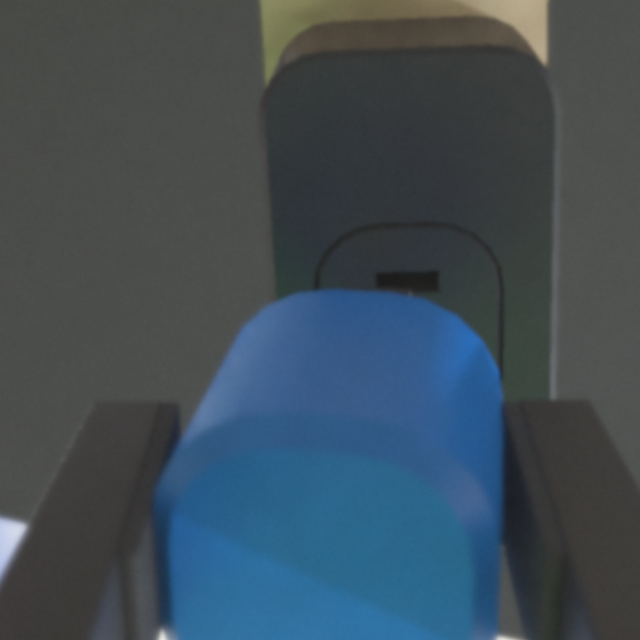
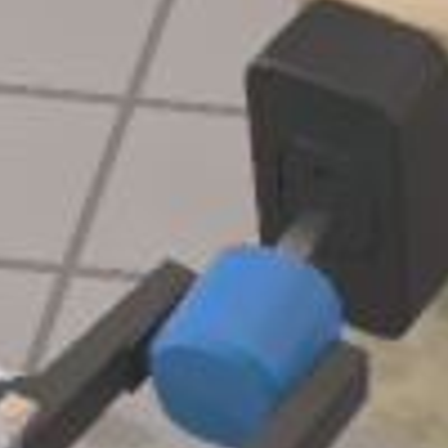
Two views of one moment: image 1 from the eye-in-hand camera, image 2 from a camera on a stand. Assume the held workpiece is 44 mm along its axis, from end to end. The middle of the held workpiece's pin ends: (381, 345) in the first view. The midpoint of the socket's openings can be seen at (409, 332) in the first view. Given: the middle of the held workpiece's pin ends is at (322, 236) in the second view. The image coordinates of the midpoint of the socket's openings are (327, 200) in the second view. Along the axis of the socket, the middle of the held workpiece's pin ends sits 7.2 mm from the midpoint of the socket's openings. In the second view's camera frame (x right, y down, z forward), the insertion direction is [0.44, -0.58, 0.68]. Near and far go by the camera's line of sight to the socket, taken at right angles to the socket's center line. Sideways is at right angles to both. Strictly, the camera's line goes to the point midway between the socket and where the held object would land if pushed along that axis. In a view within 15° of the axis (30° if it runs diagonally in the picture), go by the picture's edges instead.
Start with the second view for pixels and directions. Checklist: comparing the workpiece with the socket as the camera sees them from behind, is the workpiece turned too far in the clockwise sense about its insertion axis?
Yes
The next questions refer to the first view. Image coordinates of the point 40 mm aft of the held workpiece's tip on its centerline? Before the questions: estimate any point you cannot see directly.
(327, 563)
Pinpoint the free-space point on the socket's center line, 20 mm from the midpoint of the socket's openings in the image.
(413, 416)
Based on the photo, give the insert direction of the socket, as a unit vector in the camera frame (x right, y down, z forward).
[0.06, -0.31, 0.95]
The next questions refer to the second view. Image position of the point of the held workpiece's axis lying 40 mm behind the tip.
(223, 382)
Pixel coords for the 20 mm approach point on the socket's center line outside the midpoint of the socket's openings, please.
(269, 266)
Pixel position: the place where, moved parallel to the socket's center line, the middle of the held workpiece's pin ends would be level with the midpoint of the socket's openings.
(342, 212)
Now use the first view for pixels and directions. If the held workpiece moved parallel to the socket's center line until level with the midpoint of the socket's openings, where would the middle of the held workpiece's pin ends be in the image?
(381, 319)
